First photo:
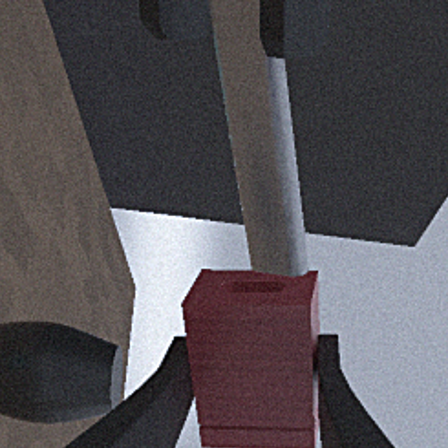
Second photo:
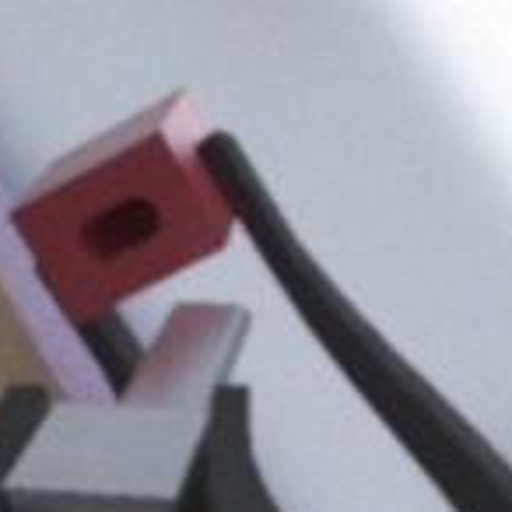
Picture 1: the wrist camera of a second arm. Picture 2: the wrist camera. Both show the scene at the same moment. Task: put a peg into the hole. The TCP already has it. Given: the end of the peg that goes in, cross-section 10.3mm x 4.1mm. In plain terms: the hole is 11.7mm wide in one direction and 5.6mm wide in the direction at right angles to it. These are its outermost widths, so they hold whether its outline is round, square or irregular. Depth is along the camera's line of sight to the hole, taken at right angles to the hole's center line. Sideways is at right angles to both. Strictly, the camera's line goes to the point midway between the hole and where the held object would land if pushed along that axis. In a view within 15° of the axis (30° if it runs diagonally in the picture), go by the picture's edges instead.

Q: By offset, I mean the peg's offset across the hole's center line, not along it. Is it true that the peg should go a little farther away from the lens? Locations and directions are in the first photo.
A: Yes
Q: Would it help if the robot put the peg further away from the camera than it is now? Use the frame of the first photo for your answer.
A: Yes
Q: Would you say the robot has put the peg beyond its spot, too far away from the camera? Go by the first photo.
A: No
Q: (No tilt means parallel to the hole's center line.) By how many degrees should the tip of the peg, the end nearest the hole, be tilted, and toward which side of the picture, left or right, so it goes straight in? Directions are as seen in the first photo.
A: 5° to the left
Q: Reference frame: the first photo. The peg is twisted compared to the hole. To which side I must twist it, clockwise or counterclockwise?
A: Counterclockwise
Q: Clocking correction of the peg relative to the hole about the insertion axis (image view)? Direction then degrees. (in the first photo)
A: CCW 28 deg
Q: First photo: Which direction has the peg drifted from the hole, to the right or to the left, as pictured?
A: It has drifted to the right.
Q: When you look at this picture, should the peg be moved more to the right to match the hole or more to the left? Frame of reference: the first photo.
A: left
